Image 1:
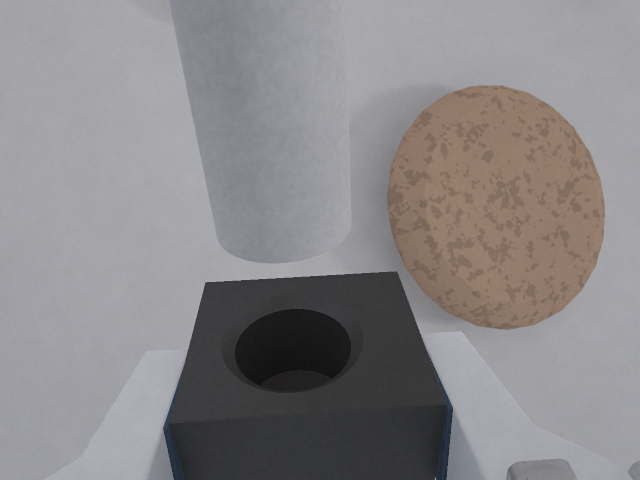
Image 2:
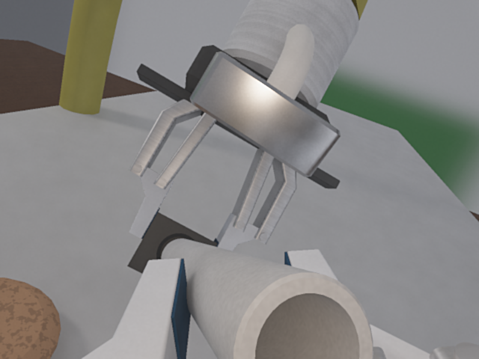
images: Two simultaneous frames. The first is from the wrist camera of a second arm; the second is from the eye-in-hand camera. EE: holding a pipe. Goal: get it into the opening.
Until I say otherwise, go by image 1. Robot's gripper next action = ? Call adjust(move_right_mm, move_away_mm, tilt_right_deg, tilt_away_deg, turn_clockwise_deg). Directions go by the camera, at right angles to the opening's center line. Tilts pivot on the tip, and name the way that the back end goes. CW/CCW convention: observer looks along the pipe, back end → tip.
adjust(0.0, 0.0, 2, 1, 0)
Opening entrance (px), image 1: [292, 336]
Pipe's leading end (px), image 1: [284, 224]
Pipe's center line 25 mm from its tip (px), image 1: [262, 32]
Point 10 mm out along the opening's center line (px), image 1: [288, 286]
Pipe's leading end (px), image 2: [181, 258]
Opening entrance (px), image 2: [178, 254]
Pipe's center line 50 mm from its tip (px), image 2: [198, 270]
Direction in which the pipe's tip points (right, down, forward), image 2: [-0.27, 0.14, 0.95]
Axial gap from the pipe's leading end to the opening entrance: 0.021 m
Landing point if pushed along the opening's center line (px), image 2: [178, 254]
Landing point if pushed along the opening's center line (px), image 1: [292, 336]

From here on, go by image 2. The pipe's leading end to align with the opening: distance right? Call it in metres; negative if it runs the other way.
0.000
